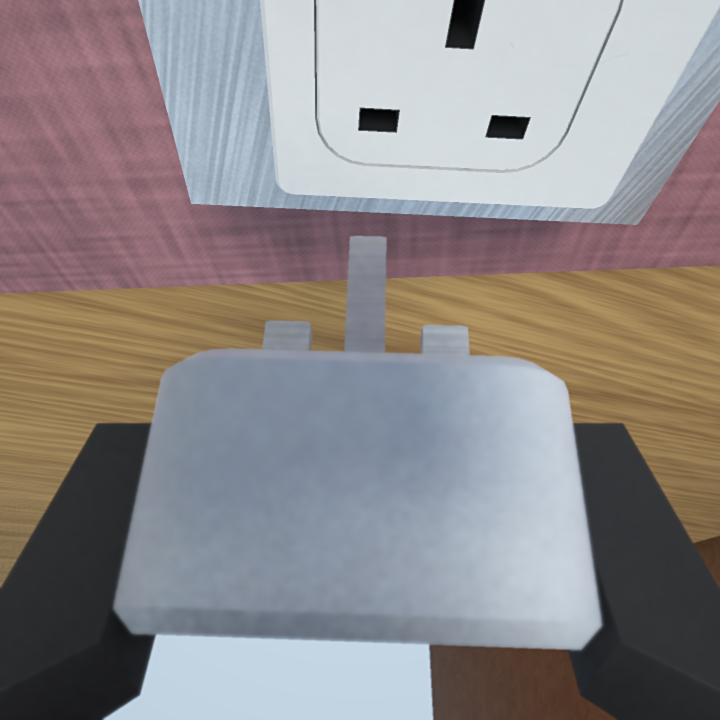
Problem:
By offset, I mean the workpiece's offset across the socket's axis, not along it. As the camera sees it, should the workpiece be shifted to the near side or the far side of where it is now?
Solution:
the near side
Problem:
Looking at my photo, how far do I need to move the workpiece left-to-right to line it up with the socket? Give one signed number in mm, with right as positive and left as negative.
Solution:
+14.3 mm
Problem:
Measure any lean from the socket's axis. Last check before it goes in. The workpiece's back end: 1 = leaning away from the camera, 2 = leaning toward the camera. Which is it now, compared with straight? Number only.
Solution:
1
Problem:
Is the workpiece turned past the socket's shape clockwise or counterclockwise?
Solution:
counterclockwise
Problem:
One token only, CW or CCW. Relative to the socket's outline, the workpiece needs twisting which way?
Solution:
CW
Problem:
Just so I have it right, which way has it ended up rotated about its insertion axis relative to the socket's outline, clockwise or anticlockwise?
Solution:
Anticlockwise
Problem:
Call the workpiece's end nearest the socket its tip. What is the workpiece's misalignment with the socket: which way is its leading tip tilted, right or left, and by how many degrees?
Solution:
Right, 2 degrees
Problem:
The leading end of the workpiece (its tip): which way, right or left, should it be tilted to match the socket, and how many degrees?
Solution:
Left, 2°
